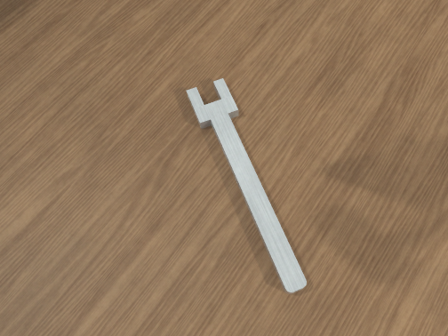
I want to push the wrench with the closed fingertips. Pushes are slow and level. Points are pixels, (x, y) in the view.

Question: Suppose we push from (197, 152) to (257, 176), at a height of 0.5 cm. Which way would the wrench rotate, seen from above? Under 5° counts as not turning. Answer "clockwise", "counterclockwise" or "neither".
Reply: neither
